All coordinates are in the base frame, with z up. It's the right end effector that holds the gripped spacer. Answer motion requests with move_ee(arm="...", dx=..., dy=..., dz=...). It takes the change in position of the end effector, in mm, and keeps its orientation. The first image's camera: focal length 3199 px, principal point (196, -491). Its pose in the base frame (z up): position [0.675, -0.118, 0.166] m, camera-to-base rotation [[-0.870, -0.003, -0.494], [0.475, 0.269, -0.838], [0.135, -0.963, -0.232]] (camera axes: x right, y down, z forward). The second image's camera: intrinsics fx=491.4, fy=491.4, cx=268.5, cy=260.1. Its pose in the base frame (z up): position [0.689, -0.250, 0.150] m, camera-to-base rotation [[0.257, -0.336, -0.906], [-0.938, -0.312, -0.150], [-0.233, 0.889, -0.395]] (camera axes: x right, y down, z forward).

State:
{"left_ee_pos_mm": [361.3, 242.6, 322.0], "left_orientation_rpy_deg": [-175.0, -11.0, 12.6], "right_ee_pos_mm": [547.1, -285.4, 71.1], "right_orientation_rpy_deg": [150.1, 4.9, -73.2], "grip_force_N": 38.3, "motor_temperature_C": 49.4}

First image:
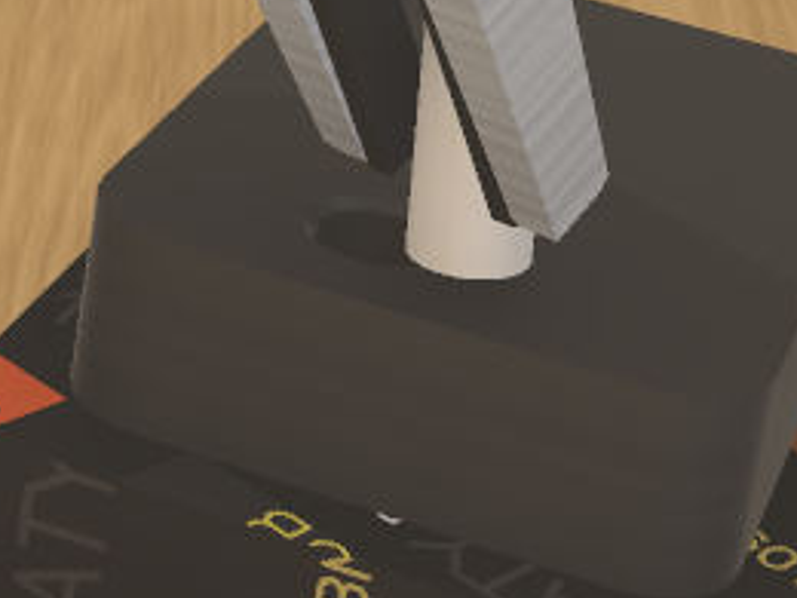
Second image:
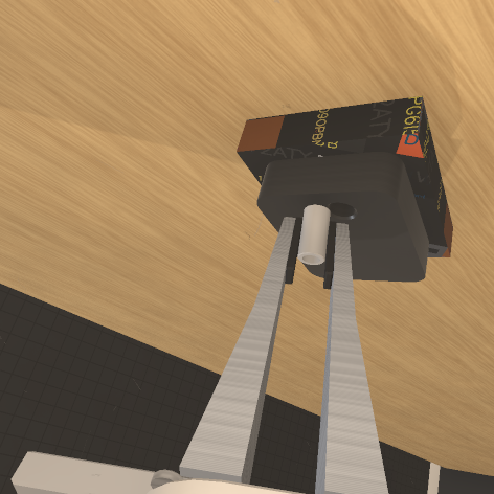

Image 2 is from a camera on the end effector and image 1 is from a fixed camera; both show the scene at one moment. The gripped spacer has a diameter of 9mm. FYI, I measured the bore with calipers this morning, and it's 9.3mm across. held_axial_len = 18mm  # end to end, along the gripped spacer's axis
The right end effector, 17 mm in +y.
move_ee(arm="right", dx=0.0, dy=17.0, dz=0.0)

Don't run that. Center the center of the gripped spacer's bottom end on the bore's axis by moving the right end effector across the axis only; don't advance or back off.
move_ee(arm="right", dx=2.7, dy=-7.5, dz=0.0)

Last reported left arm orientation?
[-175.0, -11.0, 12.6]
